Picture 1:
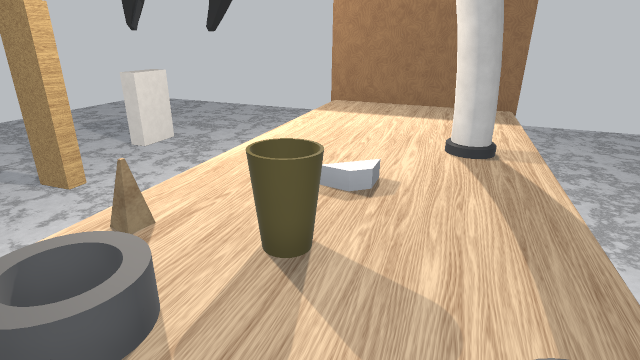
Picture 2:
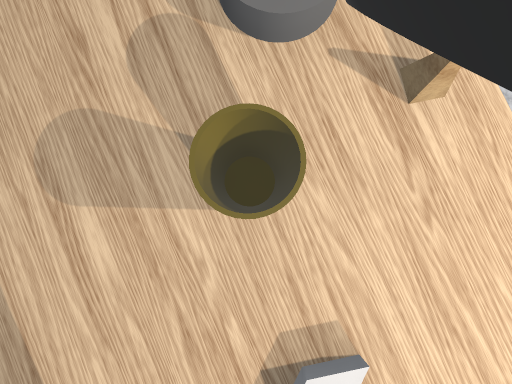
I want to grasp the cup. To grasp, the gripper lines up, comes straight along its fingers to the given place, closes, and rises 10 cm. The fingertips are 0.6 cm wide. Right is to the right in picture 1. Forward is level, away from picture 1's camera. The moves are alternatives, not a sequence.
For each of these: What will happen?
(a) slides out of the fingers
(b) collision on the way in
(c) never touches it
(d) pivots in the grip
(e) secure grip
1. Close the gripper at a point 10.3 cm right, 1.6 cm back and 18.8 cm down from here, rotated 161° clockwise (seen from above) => a
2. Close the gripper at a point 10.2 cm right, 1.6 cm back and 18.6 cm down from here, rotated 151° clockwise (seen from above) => a
